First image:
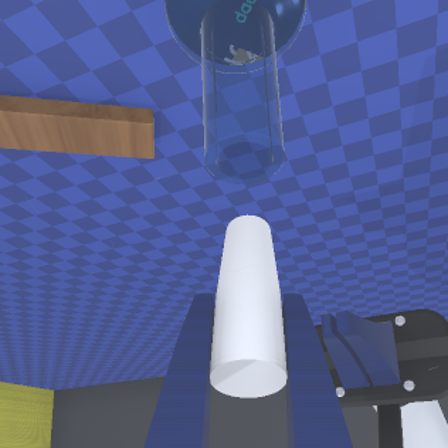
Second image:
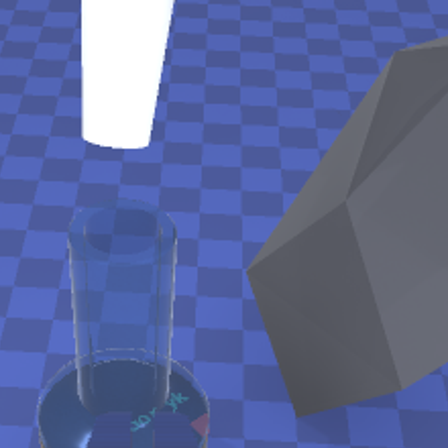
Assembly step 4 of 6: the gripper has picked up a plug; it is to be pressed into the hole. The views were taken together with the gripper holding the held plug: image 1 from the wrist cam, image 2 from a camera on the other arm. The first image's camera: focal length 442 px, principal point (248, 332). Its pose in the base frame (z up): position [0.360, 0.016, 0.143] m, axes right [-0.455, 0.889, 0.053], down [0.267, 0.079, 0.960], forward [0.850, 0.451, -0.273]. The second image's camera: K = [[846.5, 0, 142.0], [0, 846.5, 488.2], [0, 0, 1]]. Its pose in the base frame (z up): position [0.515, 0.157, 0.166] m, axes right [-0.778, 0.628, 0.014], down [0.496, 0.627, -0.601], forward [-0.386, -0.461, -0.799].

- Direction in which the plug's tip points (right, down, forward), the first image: [0.00, -0.81, 0.58]
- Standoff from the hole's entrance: 18 mm
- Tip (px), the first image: (248, 232)
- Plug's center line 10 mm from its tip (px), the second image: (121, 68)
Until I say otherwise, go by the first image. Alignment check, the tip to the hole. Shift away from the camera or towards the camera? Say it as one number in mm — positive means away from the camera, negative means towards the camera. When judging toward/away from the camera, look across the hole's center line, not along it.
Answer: -2
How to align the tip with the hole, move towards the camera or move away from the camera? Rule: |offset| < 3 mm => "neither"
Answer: neither
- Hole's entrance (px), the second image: (122, 229)
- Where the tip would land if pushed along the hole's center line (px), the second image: (117, 236)
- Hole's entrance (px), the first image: (244, 161)
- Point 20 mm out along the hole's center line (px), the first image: (249, 237)
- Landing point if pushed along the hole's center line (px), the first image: (244, 166)
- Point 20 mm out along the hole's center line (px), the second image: (121, 119)
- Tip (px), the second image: (115, 140)
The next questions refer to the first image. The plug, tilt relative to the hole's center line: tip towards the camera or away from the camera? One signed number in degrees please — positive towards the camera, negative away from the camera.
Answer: -19.7
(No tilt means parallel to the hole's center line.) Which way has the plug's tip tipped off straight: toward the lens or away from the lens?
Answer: Away from the lens, by 19.7°.
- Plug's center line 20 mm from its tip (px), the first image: (248, 299)
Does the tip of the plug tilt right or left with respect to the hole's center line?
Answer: Right
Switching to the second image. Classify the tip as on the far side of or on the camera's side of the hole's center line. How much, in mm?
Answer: 2 mm to the camera's side
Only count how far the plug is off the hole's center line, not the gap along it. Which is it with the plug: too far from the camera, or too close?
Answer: Too close to the camera, 2 mm.
